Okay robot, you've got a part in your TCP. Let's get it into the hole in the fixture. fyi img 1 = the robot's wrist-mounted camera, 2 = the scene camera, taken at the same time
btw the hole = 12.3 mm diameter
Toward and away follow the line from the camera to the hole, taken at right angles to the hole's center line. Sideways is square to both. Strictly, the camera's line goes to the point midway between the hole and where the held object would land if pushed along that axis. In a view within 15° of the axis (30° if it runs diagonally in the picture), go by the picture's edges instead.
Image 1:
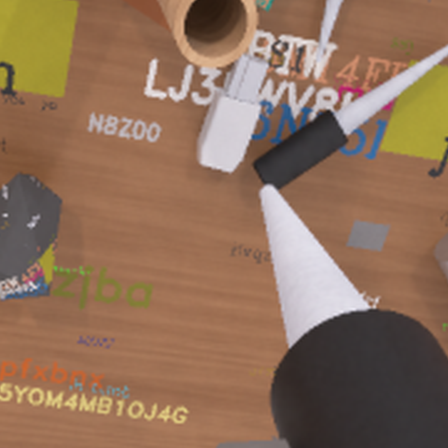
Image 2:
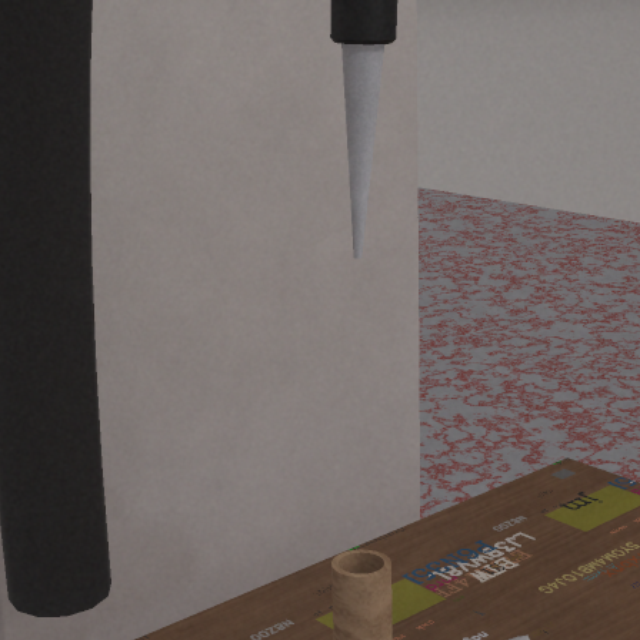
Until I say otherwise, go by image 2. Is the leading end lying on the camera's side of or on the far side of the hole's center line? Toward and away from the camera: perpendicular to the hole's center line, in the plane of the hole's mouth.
far side
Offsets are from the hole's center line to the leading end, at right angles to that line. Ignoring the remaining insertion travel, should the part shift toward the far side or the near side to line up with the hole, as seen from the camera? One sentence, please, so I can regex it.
It should shift toward the near side.
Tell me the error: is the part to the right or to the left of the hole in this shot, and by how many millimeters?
To the right, 0.8 millimeters
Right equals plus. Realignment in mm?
-0.8 mm
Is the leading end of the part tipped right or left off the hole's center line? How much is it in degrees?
left, 3°
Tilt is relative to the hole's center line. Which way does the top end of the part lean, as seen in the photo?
Right
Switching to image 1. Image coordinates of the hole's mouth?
(215, 24)
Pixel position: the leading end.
(268, 193)
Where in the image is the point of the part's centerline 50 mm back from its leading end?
(348, 369)
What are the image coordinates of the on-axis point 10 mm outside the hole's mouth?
(223, 36)
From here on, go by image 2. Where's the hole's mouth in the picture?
(361, 563)
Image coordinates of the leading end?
(357, 257)
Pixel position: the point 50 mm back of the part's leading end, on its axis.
(362, 55)
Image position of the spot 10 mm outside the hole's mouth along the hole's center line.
(360, 529)
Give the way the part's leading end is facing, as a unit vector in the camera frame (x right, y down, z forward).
[-0.01, 0.96, 0.29]
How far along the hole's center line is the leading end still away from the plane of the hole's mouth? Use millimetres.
82.8 mm
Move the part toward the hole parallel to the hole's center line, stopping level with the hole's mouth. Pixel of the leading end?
(364, 554)
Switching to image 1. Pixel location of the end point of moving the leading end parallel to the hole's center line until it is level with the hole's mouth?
(191, 38)
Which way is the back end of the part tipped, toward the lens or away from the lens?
Toward the lens
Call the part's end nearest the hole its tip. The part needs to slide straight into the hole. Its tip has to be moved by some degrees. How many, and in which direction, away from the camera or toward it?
3 degrees, toward the camera.
